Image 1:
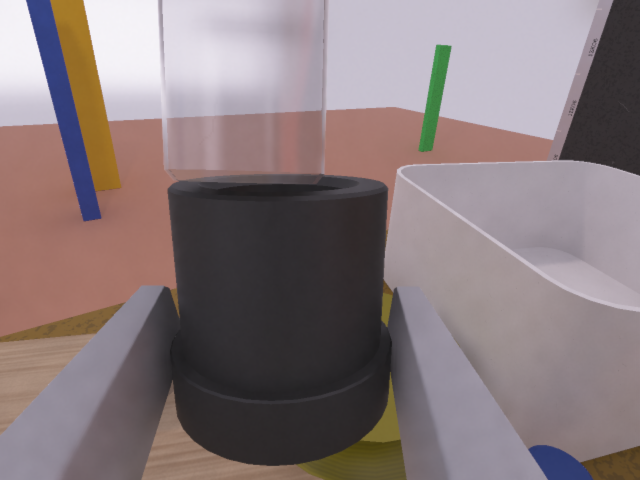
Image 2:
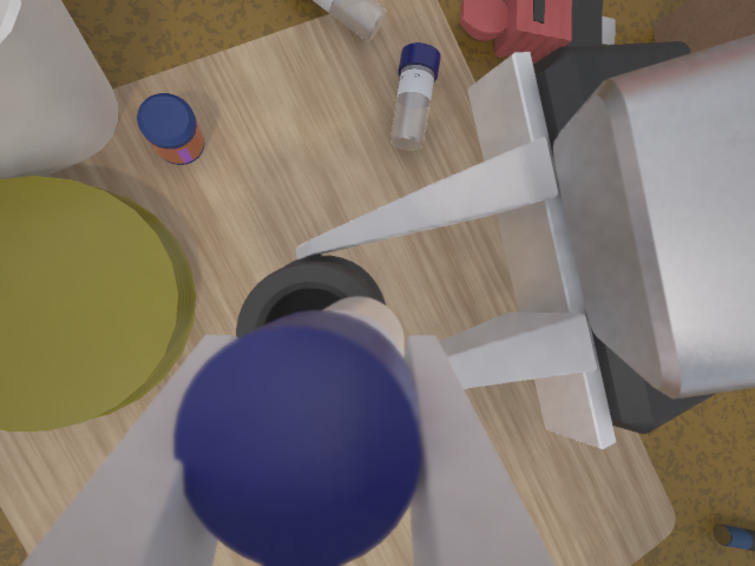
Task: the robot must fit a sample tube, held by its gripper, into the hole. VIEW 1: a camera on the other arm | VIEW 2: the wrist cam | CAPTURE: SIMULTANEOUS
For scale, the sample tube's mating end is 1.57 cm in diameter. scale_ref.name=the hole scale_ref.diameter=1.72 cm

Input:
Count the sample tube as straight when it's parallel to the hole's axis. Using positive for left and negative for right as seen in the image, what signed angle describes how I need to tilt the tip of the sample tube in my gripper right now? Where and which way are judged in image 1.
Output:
-2°

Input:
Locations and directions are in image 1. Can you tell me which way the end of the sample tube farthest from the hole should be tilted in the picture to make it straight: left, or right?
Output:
Left

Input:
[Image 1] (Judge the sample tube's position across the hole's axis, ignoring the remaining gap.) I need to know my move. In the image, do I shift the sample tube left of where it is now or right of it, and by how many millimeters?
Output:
Right of it, 3.7 mm

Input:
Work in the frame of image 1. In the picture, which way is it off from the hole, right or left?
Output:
left

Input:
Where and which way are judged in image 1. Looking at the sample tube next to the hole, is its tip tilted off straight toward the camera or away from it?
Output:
Its tip is tilted off toward the camera.

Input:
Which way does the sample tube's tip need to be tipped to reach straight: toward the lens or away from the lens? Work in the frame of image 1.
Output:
Away from the lens, by 5°.

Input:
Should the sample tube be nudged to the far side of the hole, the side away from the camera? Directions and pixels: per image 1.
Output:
Yes

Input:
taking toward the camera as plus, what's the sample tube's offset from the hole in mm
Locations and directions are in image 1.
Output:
+7.7 mm

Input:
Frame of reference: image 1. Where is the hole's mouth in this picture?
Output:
(280, 182)

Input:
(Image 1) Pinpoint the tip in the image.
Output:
(247, 181)

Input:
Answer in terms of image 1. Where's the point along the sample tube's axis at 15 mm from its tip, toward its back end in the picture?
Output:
(246, 24)

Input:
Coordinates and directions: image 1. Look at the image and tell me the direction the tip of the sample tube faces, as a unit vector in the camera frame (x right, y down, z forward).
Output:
[-0.03, 0.99, 0.16]

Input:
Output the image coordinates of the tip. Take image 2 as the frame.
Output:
(359, 341)

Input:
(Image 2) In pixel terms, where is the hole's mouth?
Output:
(310, 337)

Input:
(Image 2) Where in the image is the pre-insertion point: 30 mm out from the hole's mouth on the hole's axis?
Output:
(276, 385)

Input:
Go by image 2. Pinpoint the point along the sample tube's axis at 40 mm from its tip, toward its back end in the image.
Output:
(307, 429)

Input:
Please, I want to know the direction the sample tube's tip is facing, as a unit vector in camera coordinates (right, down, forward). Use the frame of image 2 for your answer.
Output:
[0.07, -0.06, 1.00]

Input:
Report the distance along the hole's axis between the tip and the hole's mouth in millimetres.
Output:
0.8 mm

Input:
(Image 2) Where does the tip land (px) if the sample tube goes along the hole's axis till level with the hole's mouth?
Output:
(359, 340)

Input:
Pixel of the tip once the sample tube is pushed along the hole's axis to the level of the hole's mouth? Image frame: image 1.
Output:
(247, 190)

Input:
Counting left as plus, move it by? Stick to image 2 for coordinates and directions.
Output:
8.5 mm
